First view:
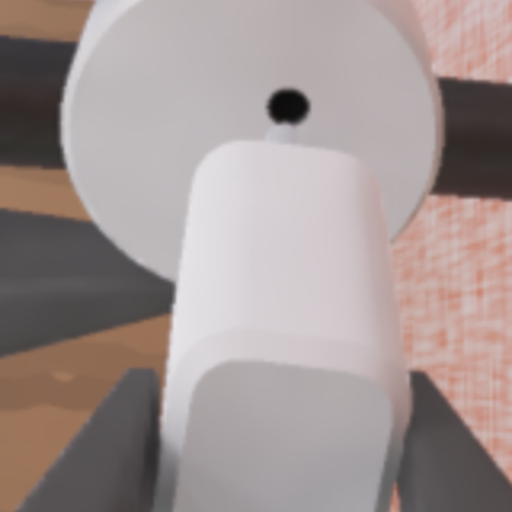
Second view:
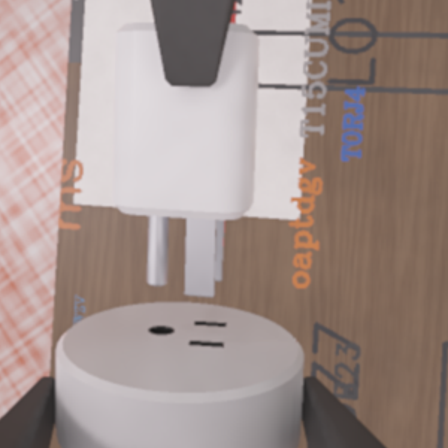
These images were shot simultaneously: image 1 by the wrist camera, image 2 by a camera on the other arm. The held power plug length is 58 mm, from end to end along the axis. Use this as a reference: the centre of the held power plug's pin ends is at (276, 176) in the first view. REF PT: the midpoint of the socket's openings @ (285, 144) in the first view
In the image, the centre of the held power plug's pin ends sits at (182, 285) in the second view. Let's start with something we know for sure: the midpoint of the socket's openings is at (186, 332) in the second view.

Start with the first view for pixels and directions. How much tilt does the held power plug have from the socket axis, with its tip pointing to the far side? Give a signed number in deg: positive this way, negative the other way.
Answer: 0
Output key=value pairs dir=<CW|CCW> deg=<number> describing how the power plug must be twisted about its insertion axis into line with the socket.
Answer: dir=CCW deg=5
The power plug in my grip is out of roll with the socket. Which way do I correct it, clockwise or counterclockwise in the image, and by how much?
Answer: Counterclockwise, by 5°.
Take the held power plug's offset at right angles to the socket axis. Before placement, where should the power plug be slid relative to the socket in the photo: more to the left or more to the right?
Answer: It should be slid more to the right.
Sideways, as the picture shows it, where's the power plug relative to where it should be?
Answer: Too far left
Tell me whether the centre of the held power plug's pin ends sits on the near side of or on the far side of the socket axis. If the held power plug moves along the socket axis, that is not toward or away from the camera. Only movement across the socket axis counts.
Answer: near side
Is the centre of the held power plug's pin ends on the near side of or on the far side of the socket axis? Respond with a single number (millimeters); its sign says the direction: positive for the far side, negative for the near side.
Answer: -1.2
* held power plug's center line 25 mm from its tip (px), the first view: (277, 282)
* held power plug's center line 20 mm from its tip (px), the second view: (184, 199)
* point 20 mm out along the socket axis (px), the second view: (188, 247)
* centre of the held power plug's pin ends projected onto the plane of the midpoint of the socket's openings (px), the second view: (180, 333)
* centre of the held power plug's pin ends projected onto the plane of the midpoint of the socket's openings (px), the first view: (276, 137)
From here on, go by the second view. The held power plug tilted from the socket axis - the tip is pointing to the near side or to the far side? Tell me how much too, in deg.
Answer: 0 degrees
